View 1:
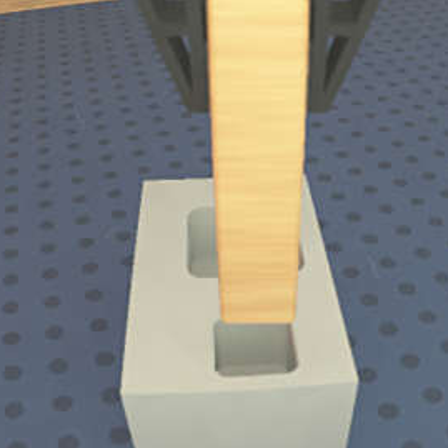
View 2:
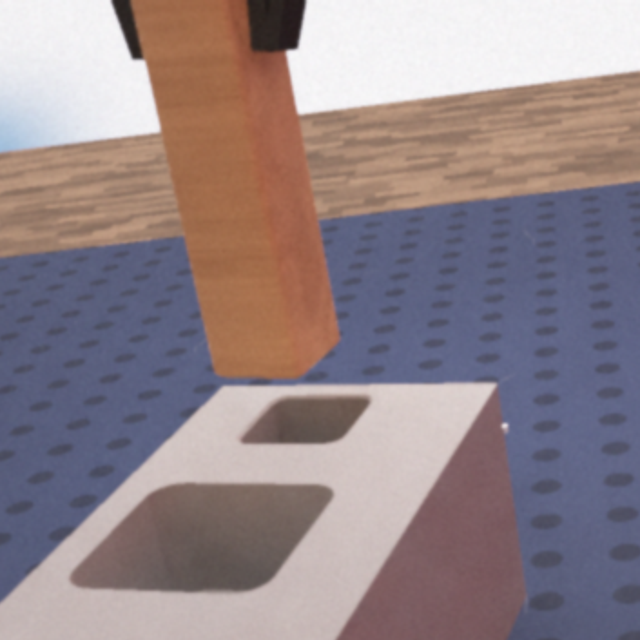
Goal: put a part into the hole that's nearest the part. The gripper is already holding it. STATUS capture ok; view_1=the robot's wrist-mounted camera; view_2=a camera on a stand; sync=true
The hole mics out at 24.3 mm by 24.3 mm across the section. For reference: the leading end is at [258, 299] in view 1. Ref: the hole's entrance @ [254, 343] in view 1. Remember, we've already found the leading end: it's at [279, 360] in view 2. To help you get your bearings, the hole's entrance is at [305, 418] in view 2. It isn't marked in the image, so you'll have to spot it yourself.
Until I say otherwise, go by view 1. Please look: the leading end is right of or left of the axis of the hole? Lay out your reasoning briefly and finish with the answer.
Leading end at [258, 299], hole at [254, 343]
Gap along the axis ≈ 15.6 mm
Pushed straight in, it lands at [258, 334]
Its miss has a component of 4.2 px right
Scale that way ≈ 3.27 px/mm
Offset = 4.2 / 3.27 = 1.3 mm
So: right
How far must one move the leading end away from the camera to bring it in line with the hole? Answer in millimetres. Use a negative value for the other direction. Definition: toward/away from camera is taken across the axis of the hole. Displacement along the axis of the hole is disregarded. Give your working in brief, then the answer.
View 1: leading end at [258, 299], hole at [254, 343]
View 2: leading end at [279, 360], hole at [305, 418]
Let g be the gap along the axis, d the offset away from view 1's camera, and s the offset to the right in view 1
s ≈ 1.3 mm
In view 1 it looks 13.2 mm out along the axis: 0.66 g + 0.76 d = 13.2
In view 2 it looks 13.3 mm out along the axis: 0.92 g - 0.33 d + 0.2 s = 13.3
Solving: g = 15.6 mm, d = 3.9 mm
So: -3.9
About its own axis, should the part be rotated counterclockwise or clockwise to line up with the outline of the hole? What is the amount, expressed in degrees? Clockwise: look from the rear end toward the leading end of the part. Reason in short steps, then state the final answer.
Across its leading end, its midline runs from [225, 299] to [290, 299]
Matched to the hole, that would run from [225, 301] to [290, 297]
So it's rolled about 5° clockwise
So: 5° counterclockwise
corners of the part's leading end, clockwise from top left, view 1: [226, 277], [289, 277], [292, 322], [224, 322]
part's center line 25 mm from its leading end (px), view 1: [258, 234]
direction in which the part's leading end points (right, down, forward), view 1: [0.00, 0.91, 0.42]
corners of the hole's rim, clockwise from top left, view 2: [277, 396], [374, 395], [337, 442], [233, 442]
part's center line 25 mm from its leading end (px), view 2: [256, 249]
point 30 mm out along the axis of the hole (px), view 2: [280, 290]
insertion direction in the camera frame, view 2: [0.14, 0.90, 0.41]
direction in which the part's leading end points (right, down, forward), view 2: [0.14, 0.90, 0.41]
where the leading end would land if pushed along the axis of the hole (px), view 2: [292, 425]
